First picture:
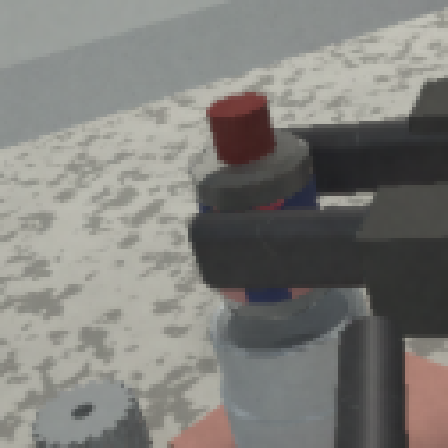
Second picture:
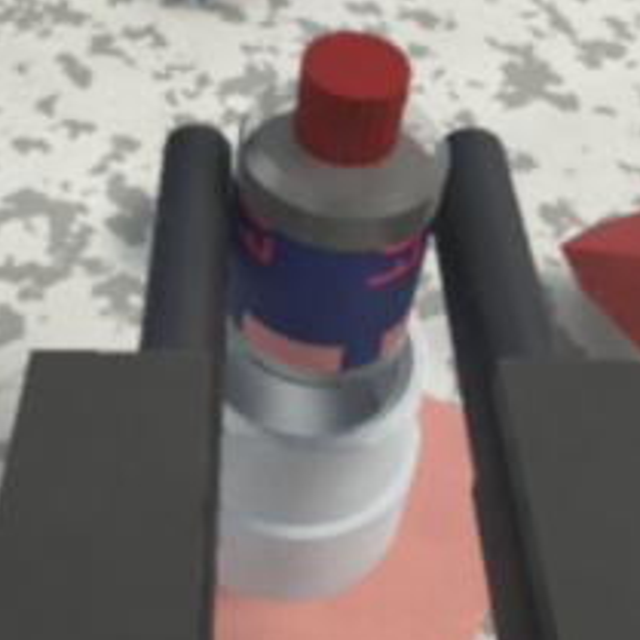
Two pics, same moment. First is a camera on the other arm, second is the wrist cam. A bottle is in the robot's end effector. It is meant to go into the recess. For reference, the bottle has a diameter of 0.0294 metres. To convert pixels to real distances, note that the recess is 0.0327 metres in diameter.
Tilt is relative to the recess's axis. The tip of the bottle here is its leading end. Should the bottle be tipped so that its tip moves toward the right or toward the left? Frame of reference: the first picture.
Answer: Its tip should move toward the right.
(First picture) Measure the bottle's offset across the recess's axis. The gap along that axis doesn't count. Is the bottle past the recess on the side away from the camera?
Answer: Yes
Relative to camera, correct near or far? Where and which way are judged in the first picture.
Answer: Near
